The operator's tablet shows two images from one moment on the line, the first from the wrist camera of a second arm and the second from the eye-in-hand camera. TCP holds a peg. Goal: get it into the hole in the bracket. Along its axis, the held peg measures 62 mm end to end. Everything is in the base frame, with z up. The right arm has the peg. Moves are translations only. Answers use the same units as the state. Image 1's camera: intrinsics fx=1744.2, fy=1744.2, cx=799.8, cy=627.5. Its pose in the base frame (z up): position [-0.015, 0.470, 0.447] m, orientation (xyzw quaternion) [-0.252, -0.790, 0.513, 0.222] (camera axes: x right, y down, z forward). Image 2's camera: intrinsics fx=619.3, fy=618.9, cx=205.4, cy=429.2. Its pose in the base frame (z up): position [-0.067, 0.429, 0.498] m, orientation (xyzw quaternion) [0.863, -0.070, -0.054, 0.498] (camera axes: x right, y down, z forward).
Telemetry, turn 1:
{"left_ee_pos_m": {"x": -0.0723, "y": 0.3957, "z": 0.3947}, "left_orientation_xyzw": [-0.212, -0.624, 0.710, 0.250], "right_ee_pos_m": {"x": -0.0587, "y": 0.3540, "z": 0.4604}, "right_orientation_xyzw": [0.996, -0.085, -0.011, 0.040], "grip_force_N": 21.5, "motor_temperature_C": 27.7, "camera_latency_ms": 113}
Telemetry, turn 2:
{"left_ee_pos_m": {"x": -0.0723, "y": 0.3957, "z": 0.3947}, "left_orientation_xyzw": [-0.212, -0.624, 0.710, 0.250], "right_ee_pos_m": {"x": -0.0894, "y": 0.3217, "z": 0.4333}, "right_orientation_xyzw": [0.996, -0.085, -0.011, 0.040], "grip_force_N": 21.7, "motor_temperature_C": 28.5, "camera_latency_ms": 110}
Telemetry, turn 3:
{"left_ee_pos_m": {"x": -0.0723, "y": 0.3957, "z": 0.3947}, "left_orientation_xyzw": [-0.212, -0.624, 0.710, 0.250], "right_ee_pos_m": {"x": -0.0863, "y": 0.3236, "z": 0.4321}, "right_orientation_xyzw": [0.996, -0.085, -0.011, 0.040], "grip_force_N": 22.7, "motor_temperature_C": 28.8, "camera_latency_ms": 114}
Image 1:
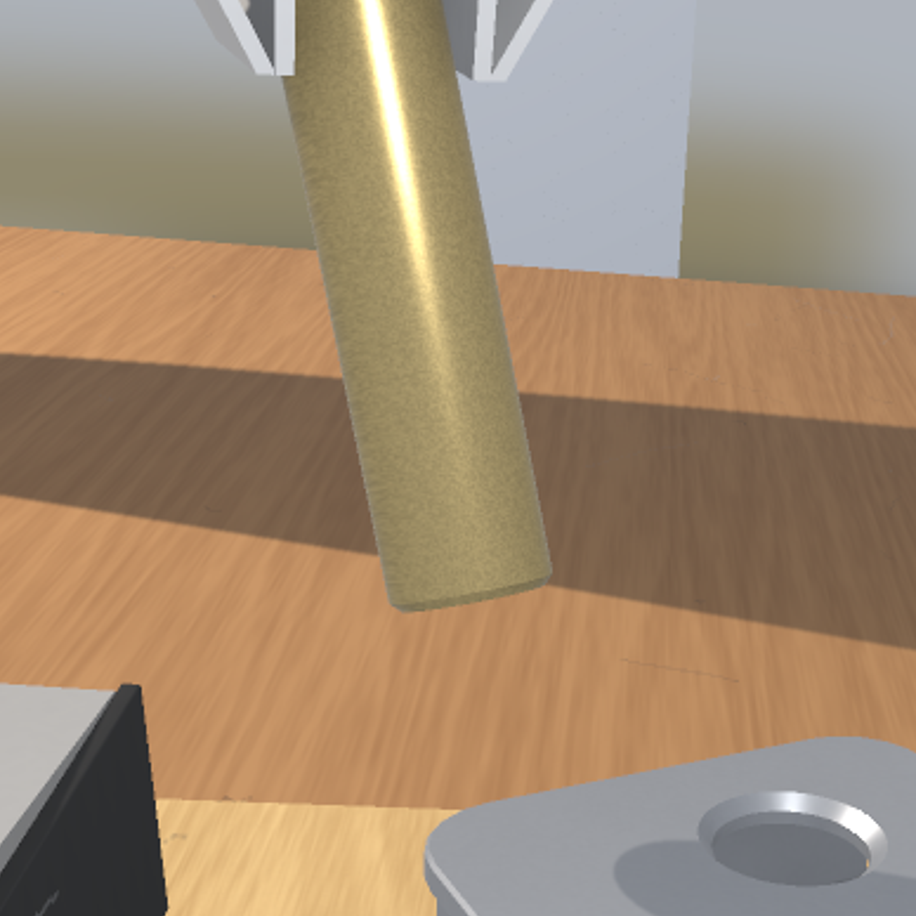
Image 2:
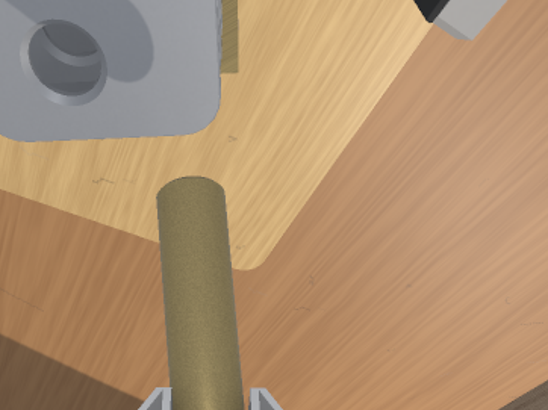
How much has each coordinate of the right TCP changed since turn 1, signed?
{"x": -0.0276, "y": -0.0304, "z": -0.0283}
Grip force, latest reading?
22.7 N
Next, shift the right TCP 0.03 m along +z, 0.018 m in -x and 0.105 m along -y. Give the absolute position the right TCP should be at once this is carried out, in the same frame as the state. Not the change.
{"x": -0.1043, "y": 0.2186, "z": 0.4621}
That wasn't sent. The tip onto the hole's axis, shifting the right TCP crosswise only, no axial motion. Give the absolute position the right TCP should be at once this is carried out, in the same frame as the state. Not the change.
{"x": -0.1108, "y": 0.3425, "z": 0.4321}
